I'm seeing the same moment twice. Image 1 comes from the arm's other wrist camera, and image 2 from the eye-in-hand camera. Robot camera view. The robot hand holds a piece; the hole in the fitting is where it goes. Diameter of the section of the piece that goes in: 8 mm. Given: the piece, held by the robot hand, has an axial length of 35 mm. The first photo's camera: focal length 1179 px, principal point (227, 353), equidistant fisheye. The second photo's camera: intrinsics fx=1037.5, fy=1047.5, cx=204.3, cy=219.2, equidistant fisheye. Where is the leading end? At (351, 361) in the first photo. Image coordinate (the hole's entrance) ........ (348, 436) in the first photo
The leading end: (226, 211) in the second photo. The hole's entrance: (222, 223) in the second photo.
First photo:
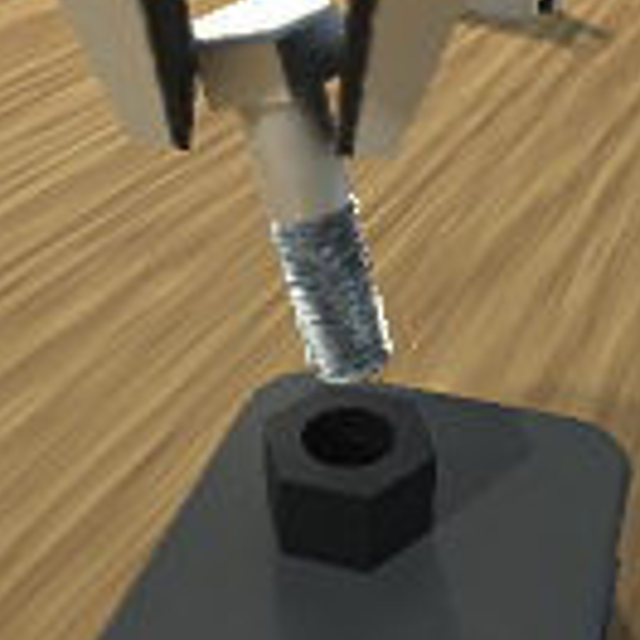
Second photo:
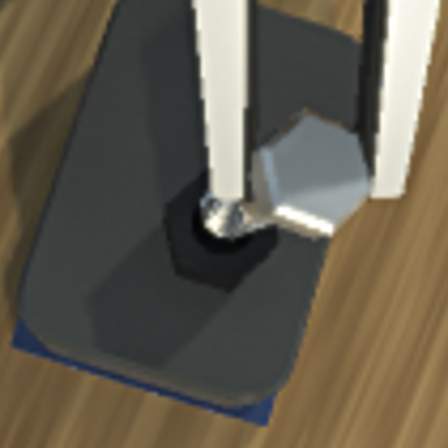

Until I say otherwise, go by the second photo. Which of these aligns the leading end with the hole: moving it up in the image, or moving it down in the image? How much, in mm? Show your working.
Leading end at (226, 211), hole at (222, 223)
Gap along the axis ≈ 9.1 mm
Pushed straight in, it lands at (220, 224)
Its miss has a component of 0.7 px down in the image
Scale that way ≈ 6.52 px/mm
Offset = 0.7 / 6.52 = 0.1 mm
Answer: Up, 0.1 mm
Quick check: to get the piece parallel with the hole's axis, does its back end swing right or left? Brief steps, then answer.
Leading end at (226, 211)
30 mm back along its center line: (305, 176)
If it were straight, that would be at (250, 153)
The difference has a component of 55.6 px right
At about 8.57 px/mm, that's 55.6 / 8.57 = 6.5 mm
Its back end leans asin(6.5 / 30) = 13° that way, so its leading end points left
Answer: Left
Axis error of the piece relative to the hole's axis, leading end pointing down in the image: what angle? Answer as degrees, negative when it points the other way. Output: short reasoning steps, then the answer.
Leading end at (226, 211)
30 mm back along its center line: (305, 176)
If it were straight, that would be at (250, 153)
The difference has a component of 19.7 px down in the image
At about 8.44 px/mm, that's 19.7 / 8.44 = 2.3 mm
Its back end leans asin(2.3 / 30) = 4° that way, so its leading end points up in the image
Answer: -4
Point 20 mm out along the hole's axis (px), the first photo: (348, 264)
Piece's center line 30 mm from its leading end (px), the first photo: (272, 64)
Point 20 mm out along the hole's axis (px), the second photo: (235, 192)
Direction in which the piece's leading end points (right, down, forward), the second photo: [-0.29, 0.12, 0.95]
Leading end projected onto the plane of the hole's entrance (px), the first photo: (351, 436)
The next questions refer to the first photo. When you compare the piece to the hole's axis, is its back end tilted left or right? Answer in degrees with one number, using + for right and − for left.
-12
